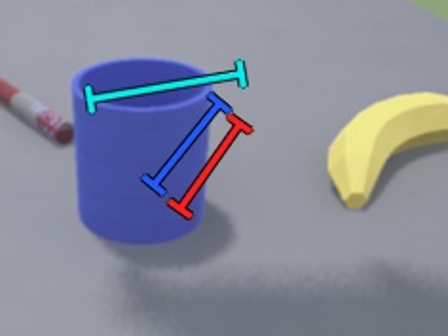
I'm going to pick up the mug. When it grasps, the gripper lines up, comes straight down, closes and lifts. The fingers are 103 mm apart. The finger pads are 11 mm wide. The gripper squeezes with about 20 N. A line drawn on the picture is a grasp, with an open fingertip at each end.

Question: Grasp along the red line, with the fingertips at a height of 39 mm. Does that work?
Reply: No.
